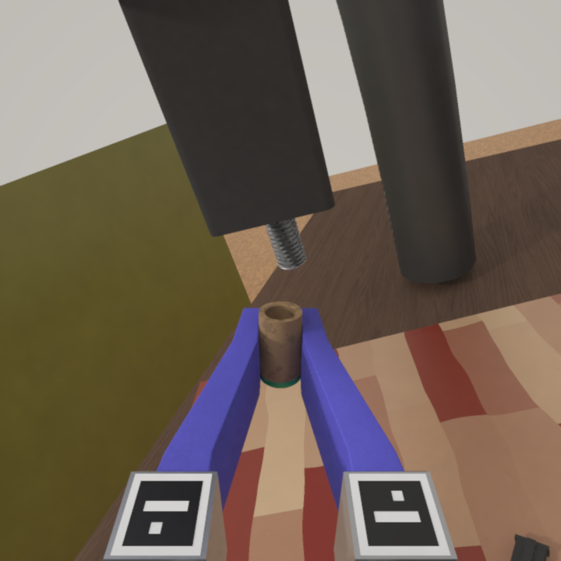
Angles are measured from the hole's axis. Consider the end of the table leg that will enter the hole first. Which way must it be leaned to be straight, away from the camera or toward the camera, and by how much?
Toward the camera, 12°

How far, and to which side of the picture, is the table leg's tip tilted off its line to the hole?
15° to the right

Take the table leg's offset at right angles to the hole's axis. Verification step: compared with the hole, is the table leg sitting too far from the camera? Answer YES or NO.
NO

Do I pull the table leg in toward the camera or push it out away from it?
Push it out away from the camera, 5.3 mm.

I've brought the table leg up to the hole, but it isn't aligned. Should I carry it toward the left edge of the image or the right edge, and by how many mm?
The left edge, 3.3 mm

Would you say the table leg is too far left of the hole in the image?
No
